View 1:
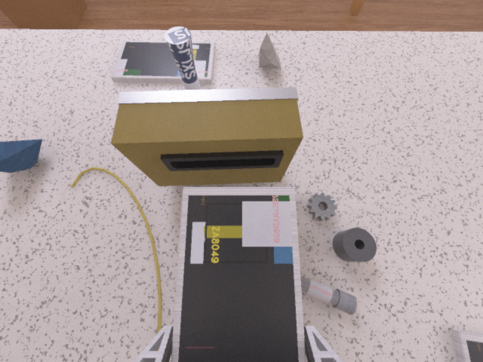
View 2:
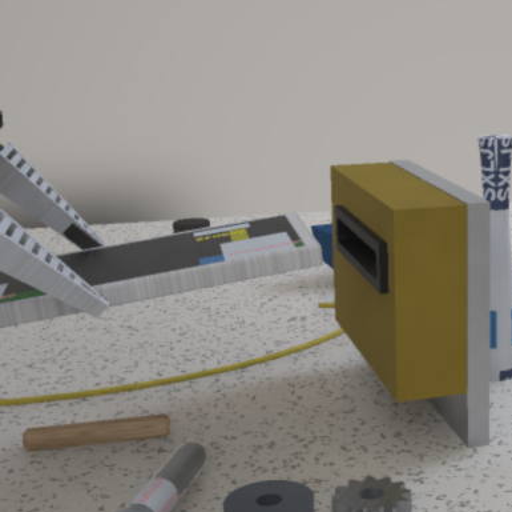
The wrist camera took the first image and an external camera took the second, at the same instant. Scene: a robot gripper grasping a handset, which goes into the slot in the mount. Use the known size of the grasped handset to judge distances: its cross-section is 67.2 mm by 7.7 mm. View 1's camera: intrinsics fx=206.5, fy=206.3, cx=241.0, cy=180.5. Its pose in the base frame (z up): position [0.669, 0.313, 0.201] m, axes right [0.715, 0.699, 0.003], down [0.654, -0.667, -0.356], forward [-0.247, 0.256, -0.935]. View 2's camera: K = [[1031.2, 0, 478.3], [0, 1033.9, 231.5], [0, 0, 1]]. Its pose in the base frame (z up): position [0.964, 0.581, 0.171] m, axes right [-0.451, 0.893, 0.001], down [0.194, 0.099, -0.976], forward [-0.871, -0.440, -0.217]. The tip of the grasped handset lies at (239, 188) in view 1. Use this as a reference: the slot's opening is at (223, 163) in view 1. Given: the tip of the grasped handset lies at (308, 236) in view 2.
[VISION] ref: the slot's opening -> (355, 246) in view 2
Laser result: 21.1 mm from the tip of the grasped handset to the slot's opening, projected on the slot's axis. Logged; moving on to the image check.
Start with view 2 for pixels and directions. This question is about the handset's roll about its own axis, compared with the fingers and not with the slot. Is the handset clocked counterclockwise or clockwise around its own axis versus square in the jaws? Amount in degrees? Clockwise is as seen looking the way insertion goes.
0°
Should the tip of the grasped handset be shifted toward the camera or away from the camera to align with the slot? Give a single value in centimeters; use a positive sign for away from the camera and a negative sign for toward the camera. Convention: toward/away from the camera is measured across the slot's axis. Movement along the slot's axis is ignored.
1.16
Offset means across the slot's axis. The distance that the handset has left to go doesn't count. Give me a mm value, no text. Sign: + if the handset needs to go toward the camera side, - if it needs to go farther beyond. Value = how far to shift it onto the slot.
-11.6
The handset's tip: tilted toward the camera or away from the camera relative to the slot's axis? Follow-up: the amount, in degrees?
Toward, 4°
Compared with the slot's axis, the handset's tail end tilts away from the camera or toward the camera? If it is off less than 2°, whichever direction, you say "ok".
Away
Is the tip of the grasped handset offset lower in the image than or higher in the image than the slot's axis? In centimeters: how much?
Higher, 0.55 cm
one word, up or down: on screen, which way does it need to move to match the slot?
down
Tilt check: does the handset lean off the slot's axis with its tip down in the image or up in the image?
Up
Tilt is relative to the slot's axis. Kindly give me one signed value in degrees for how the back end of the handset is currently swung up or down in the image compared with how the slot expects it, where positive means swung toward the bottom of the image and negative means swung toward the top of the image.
+6°
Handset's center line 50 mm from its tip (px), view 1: (238, 276)
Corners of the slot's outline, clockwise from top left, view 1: (169, 161), (276, 158), (273, 165), (174, 168)
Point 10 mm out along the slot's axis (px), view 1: (223, 177)
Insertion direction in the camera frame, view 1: [-0.04, -0.93, 0.36]
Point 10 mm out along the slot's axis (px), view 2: (331, 248)
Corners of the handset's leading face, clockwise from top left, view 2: (295, 211), (320, 245), (323, 265), (298, 228)
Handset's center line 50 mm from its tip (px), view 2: (178, 260)
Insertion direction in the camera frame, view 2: [0.94, -0.07, 0.33]
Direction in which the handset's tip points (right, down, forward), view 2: [0.95, -0.18, 0.27]
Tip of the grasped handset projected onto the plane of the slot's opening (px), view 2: (360, 232)
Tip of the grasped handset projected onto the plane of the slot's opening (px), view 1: (237, 157)
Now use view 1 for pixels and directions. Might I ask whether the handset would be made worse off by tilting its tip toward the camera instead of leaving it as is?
Yes
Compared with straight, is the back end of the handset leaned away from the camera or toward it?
Away from the camera
